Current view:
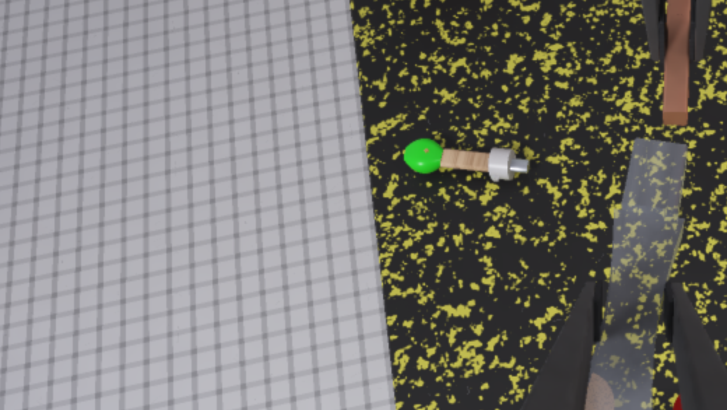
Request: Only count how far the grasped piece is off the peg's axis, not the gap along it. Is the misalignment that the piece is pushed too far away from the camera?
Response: No
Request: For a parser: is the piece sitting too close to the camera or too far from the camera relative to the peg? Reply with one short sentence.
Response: It is too close to the camera.
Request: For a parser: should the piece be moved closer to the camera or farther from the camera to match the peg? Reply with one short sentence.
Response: It should be moved farther from the camera.
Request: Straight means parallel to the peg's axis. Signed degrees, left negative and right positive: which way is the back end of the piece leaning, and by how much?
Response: -6°
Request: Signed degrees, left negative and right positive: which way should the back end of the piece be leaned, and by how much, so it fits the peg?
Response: +6°
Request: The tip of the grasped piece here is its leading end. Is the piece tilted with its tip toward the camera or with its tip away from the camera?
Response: It's tilted 12° with its tip away from the camera.
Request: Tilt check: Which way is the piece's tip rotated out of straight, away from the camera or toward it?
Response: The tip is rotated 12° away from the camera.
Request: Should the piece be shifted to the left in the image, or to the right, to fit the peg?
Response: It should be shifted to the right.
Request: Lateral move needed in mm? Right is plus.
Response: 3.5 mm
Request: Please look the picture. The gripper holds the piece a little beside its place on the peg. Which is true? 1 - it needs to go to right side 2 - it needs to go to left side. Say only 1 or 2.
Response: 1
